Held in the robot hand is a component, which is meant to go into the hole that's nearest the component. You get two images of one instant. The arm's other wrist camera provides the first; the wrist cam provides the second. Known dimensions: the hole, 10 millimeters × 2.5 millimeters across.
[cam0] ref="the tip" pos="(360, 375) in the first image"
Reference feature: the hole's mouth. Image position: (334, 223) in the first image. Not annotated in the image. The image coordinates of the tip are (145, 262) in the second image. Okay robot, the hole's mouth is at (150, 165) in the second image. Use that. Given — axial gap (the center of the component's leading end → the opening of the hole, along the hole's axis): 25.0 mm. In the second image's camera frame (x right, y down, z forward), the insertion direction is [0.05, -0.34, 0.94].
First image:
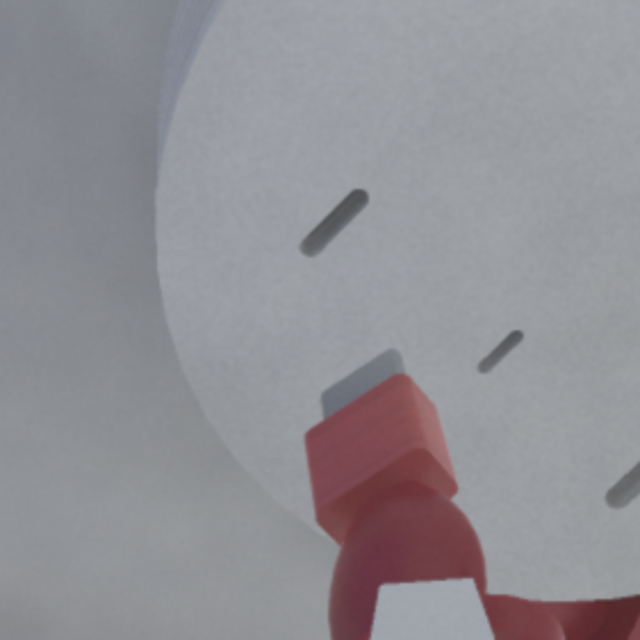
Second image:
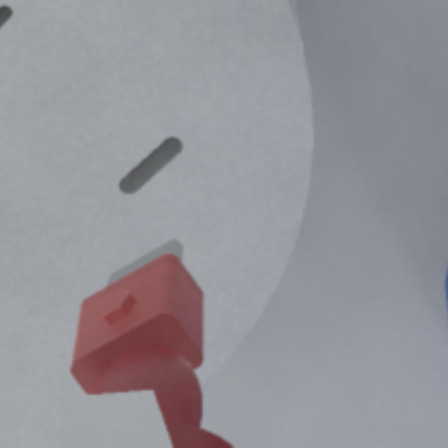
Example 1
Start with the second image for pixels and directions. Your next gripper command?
Swing the component's rear end 3° away from the camera, pivoting on its tip. Twist it 12° counterclockwise, as seen from its rear end. Move the component 3 mm away from the camera. Then slide it straight in.
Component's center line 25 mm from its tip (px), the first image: (399, 562)
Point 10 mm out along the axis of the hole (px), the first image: (343, 268)
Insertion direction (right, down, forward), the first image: [-0.14, -0.37, 0.92]
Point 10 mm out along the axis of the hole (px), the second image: (148, 210)
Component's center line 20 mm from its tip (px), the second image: (135, 377)
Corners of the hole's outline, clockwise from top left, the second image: (114, 185), (172, 133), (187, 146), (129, 197)
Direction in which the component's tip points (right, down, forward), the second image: [0.07, -0.28, 0.96]
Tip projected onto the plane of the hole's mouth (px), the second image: (150, 143)
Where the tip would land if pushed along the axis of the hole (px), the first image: (335, 248)
